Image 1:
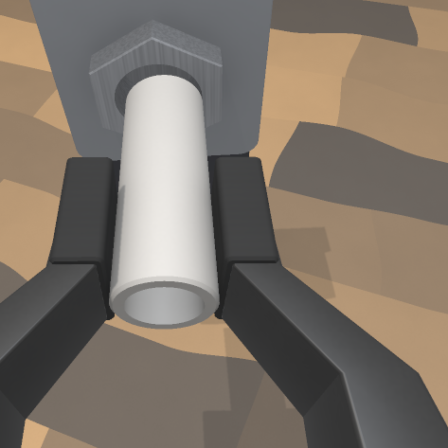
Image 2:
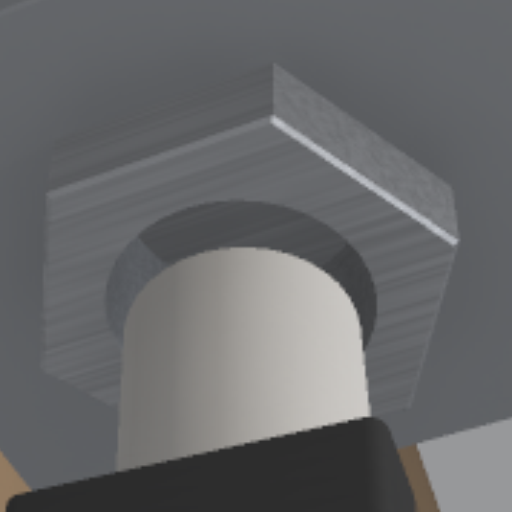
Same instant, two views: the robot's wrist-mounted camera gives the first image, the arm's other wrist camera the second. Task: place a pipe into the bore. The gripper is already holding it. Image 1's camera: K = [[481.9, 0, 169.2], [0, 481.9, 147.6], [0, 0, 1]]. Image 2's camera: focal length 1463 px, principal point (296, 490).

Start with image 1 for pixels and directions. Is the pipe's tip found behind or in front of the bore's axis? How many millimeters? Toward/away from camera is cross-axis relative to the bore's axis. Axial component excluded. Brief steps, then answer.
Image 1: leading end at (164, 105), bore at (158, 99)
Image 2: leading end at (242, 342), bore at (241, 311)
Let g be the gap along the axis, d the offset away from image 1's camera, and s the offset to the right in image 1
s ≈ 1.6 mm
In image 1 it looks 1.7 mm out along the axis: 0.67 g + 0.74 d - 0.01 s = 1.7
In image 2 it looks 0.2 mm across the axis (right is positive): -0.94 d + 0.33 s = 0.2
Solving: g = 2.2 mm, d = 0.3 mm
Answer: behind, 0.3 mm
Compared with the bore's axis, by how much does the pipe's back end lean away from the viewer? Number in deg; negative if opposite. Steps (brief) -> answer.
Leading end at (164, 105)
50 mm back along its center line: (164, 278)
If it were straight, that would be at (164, 282)
The difference has a component of 4.4 px toward the viewer
At about 2.43 px/mm, that's 4.4 / 2.43 = 1.8 mm
Its back end leans asin(1.8 / 50) = 2° that way, so its leading end points away from the viewer
Answer: -2
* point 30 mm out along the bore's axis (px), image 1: (157, 189)
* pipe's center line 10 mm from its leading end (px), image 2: (244, 424)
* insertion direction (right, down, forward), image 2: [-0.01, -0.74, 0.67]
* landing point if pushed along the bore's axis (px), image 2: (242, 325)
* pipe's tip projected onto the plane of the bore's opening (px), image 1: (164, 100)
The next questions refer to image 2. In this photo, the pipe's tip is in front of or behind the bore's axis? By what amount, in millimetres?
behind, 1.6 mm
